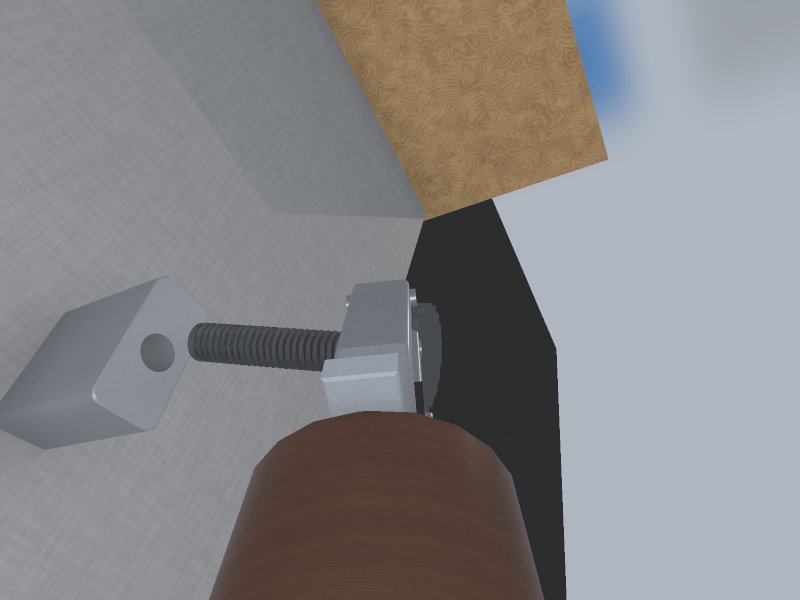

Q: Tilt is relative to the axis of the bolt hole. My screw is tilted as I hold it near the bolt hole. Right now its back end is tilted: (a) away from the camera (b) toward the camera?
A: a
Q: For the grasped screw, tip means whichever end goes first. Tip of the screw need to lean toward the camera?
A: No
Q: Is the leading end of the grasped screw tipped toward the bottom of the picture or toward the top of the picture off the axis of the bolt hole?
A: up
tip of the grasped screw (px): [200, 341]
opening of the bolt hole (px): [158, 352]
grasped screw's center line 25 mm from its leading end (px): [253, 345]
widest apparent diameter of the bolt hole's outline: 39 px
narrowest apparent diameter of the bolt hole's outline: 34 px
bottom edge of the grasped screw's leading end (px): [201, 359]
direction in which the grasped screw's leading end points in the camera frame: [-0.95, -0.04, 0.32]
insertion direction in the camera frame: [-0.87, 0.23, 0.43]
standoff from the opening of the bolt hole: 25.3 mm
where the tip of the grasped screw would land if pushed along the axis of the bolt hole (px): [158, 353]
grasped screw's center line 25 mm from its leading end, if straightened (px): [245, 329]
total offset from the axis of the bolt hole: 0.3 mm
